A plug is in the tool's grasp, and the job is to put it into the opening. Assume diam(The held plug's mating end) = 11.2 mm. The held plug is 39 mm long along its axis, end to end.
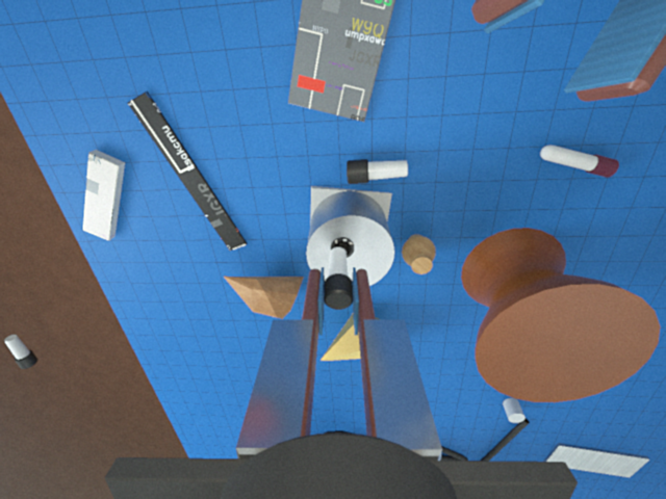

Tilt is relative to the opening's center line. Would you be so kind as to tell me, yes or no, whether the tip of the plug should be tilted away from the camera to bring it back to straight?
Yes
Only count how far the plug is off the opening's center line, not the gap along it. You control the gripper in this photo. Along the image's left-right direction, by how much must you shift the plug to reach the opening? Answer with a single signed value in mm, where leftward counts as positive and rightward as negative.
-2.8 mm
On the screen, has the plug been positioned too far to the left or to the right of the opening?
It has been positioned too far to the left.
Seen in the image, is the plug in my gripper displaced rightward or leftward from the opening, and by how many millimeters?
Leftward, 2.8 mm
